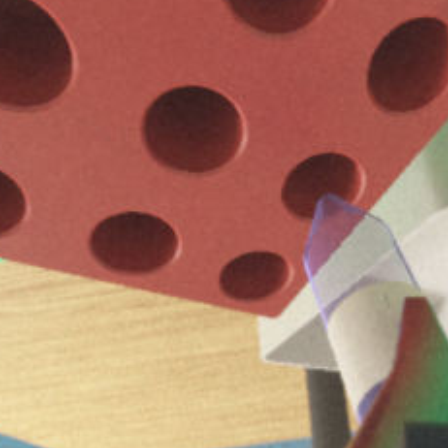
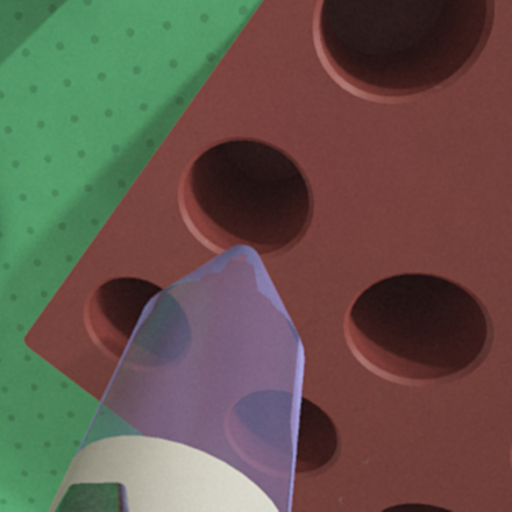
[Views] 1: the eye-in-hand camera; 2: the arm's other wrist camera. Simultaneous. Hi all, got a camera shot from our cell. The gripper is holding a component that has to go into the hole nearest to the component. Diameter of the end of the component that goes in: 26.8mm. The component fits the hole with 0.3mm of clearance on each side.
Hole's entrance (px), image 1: [323, 189]
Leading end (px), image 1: [328, 203]
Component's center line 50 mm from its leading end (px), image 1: [376, 316]
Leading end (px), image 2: [242, 258]
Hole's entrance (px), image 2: [243, 202]
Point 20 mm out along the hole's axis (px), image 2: [225, 247]
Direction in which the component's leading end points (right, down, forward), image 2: [0.28, -0.46, 0.84]
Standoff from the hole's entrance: 13 mm
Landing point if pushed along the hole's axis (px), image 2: [252, 227]
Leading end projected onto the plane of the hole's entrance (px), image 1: [317, 175]

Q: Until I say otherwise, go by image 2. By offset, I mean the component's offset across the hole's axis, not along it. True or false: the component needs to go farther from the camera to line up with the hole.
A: False

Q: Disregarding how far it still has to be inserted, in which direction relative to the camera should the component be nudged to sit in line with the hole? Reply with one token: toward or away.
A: toward

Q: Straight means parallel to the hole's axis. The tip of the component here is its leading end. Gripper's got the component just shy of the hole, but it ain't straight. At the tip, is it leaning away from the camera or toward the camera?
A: Toward

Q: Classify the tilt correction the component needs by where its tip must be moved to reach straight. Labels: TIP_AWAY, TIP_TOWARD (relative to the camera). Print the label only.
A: TIP_AWAY

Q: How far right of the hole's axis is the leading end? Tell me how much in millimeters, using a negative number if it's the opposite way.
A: 4

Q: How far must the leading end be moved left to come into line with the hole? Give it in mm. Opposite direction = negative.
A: 4

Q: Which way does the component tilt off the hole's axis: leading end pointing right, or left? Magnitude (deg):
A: Left, 2°

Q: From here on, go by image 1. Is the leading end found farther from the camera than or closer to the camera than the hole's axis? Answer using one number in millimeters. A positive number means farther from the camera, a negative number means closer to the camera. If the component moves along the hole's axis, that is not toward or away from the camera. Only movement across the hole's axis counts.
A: -6

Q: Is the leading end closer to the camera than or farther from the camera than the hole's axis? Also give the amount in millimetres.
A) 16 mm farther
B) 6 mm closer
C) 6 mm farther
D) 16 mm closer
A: B
